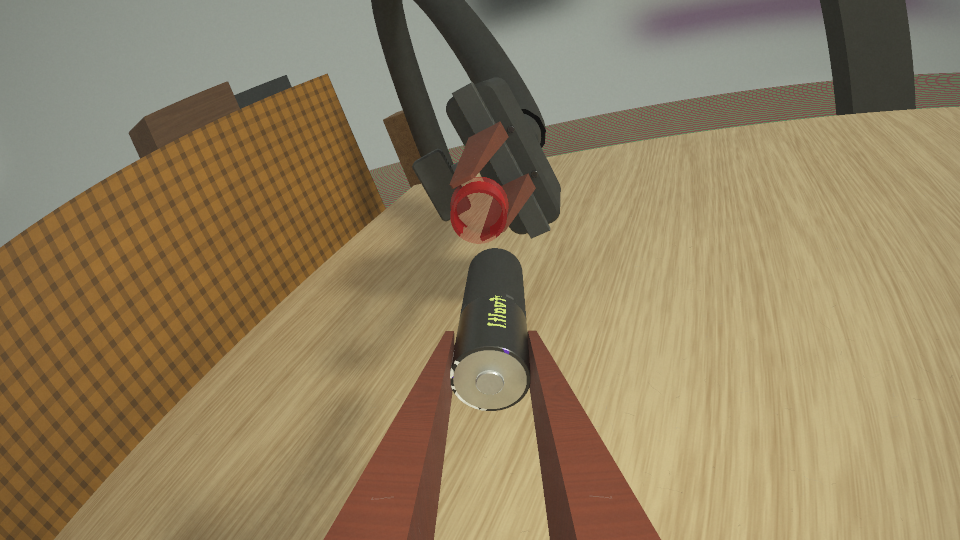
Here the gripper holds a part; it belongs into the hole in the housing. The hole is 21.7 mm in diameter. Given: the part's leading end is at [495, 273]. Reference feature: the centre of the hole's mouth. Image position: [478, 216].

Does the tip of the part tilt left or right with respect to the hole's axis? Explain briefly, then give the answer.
Tip at [495, 273]
50 mm back along its center line: [492, 340]
If it were straight, that would be at [497, 336]
The difference has a component of 5.4 px left
At about 3.43 px/mm, that's 5.4 / 3.43 = 1.6 mm
Its rear end leans asin(1.6 / 50) = 2° that way, so its tip points right
=> Right
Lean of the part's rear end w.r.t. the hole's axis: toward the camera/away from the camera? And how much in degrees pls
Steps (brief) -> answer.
Tip at [495, 273]
50 mm back along its center line: [492, 340]
If it were straight, that would be at [497, 336]
The difference has a component of 4.5 px away from the camera
At about 2.97 px/mm, that's 4.5 / 2.97 = 1.5 mm
Its rear end leans asin(1.5 / 50) = 2° that way, so its tip points toward the camera
=> 2° away
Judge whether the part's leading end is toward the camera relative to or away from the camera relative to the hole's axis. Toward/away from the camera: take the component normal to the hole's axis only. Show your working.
Tip at [495, 273], hole at [478, 216]
Gap along the axis ≈ 29.5 mm
Pushed straight in, it lands at [494, 248]
Its miss has a component of 31.6 px away from the camera
Scale that way ≈ 2.17 px/mm
Offset = 31.6 / 2.17 = 14.6 mm
=> Away
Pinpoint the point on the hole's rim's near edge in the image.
[478, 192]
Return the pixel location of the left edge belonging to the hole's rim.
[453, 216]
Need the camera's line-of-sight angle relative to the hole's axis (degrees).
15
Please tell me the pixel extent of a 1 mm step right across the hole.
2.3
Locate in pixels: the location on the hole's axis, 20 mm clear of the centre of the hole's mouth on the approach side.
[477, 229]
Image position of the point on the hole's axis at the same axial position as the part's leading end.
[477, 237]
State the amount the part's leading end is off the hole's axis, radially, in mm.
16.2
